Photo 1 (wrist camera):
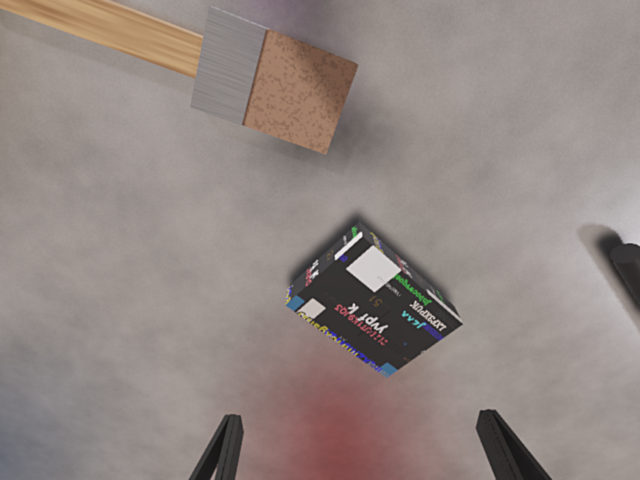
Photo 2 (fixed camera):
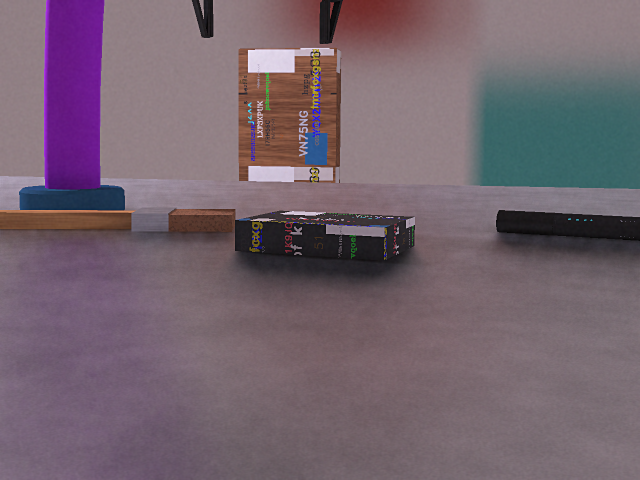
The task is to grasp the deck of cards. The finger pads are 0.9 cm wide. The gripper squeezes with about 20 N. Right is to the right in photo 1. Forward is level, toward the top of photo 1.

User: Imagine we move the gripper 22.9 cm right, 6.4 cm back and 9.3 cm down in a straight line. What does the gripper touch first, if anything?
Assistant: Nothing
